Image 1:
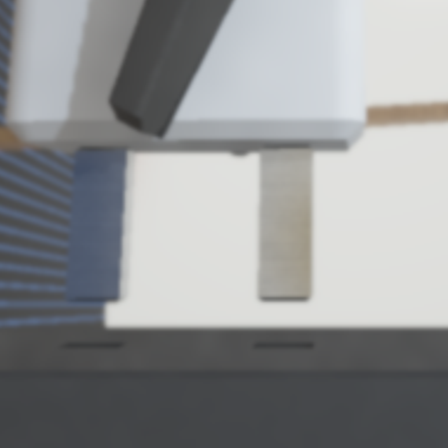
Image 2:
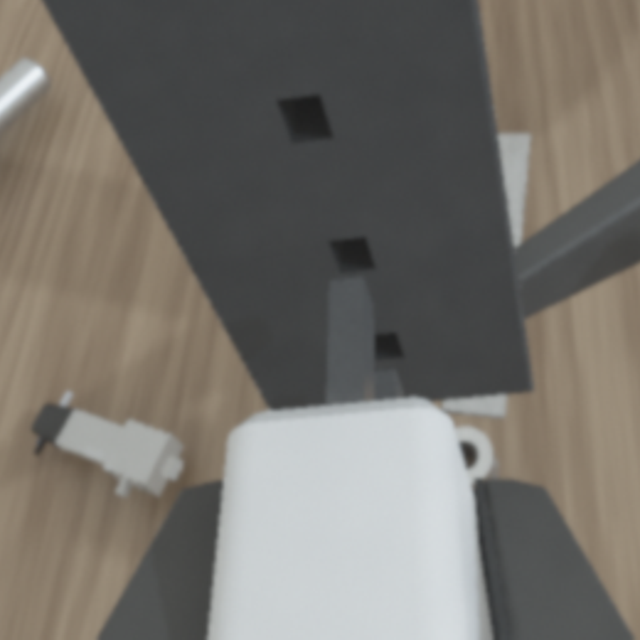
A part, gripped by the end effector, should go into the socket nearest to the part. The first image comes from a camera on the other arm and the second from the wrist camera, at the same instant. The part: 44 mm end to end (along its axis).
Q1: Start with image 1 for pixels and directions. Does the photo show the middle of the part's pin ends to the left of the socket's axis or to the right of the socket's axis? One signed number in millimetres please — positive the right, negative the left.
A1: 0.1
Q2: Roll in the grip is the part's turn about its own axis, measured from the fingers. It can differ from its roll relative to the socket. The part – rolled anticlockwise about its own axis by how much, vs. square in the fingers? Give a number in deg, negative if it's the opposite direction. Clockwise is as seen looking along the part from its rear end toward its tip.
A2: 11
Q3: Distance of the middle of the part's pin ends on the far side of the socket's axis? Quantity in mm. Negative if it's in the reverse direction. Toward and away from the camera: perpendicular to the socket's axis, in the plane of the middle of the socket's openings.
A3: 0.0
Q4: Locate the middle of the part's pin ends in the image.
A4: (191, 301)
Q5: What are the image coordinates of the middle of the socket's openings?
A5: (188, 345)
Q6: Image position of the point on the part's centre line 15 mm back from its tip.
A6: (195, 170)
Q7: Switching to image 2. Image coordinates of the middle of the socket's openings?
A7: (369, 303)
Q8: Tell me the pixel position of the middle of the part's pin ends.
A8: (369, 336)
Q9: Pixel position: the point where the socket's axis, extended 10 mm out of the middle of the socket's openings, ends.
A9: (370, 375)
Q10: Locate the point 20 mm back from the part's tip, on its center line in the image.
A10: (370, 500)
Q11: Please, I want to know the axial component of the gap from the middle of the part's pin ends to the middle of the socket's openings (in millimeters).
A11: 4.8
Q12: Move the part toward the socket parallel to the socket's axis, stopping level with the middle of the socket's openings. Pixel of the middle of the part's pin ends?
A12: (368, 303)
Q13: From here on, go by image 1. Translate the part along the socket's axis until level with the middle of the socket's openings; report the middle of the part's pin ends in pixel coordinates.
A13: (189, 345)
